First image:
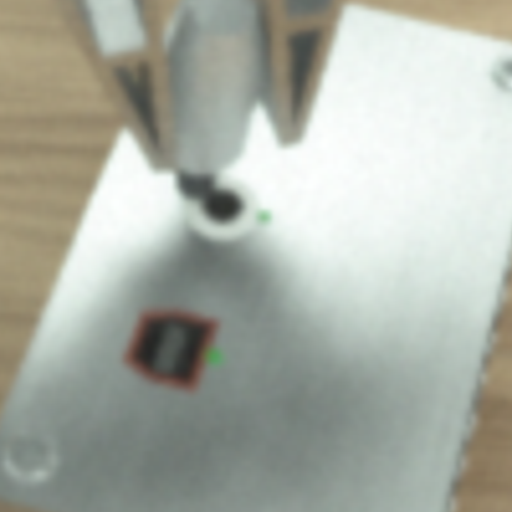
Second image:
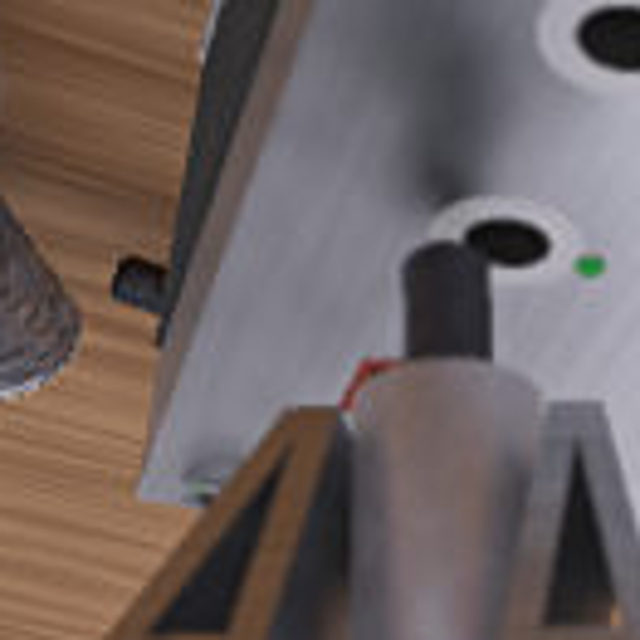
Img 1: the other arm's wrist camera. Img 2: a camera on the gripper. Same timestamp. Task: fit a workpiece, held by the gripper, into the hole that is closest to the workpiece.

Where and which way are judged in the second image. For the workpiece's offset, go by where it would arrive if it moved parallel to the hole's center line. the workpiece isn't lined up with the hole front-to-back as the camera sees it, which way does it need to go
back, away from the camera
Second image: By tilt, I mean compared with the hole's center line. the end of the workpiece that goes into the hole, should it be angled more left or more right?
right
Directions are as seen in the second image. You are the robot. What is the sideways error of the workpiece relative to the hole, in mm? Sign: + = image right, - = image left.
-3.7 mm
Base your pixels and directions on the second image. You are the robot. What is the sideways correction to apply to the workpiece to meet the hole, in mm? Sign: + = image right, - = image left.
+3.7 mm
